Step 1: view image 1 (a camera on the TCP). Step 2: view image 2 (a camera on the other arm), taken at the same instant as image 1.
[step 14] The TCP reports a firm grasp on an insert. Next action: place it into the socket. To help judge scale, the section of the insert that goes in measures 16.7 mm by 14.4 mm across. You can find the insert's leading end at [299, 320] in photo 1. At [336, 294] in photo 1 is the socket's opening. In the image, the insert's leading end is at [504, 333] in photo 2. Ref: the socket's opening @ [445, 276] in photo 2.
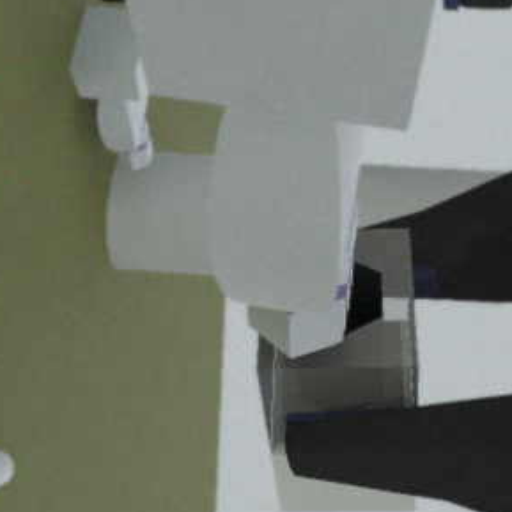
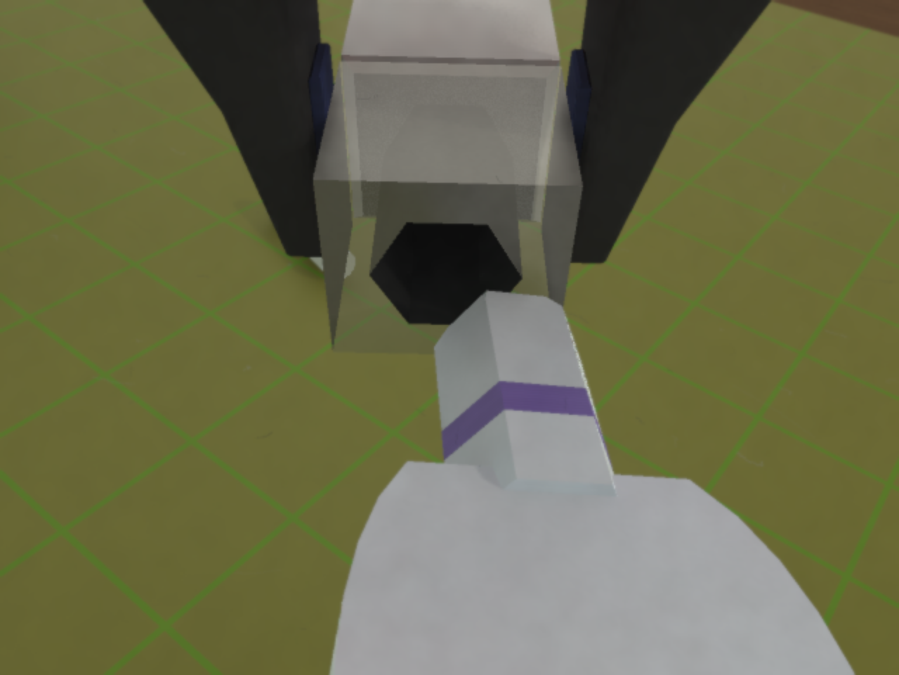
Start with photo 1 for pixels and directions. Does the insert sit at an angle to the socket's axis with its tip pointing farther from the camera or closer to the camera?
Farther

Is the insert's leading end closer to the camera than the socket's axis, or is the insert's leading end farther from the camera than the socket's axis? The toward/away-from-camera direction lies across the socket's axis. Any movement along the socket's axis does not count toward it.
Closer

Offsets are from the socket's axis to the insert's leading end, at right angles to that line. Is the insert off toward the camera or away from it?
toward

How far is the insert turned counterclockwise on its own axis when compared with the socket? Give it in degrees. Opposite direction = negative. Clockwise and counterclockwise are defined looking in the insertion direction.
-9.4

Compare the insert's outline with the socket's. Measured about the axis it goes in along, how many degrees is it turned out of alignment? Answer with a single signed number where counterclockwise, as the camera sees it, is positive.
-9.4 degrees

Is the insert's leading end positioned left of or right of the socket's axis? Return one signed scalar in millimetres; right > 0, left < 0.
-6.2

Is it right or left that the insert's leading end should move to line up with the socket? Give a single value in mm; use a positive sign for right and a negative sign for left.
6.2

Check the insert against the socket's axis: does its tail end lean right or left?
Right

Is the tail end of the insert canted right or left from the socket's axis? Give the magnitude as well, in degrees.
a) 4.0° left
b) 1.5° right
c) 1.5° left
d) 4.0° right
d

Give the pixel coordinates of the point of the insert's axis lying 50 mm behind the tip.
[303, 108]

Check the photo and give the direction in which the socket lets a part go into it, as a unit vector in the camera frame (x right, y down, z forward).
[0.07, 0.72, 0.69]

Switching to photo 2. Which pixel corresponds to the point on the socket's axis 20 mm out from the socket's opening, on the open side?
[442, 416]

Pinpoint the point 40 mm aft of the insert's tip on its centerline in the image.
[569, 670]

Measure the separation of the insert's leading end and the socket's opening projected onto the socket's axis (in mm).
3.0 mm

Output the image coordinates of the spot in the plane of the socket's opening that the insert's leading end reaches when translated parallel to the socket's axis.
[503, 315]

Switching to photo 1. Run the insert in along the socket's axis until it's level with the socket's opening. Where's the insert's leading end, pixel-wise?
[300, 331]
